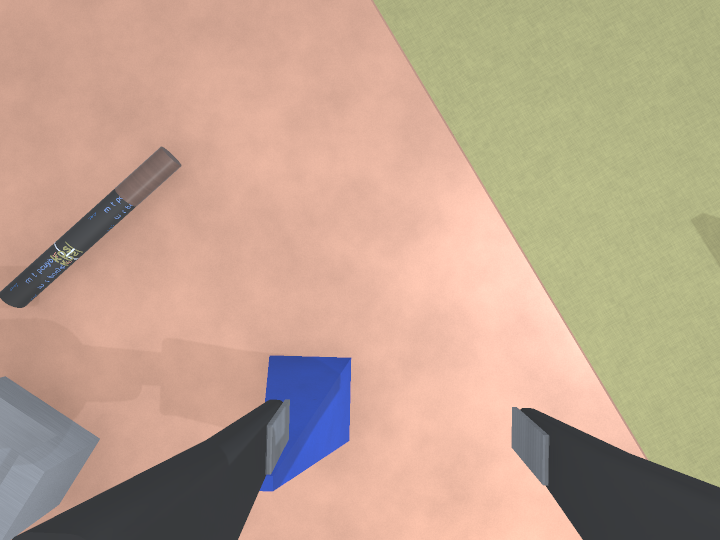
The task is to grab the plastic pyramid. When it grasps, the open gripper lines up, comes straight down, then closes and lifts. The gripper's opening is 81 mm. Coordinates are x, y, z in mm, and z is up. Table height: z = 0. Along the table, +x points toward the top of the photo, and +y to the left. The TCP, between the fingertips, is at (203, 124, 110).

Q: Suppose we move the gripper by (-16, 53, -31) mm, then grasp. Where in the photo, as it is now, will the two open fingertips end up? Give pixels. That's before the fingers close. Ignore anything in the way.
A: (188, 429) and (367, 435)

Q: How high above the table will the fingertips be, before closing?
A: 79 mm

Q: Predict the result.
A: It's held firmly, and lifts cleanly.
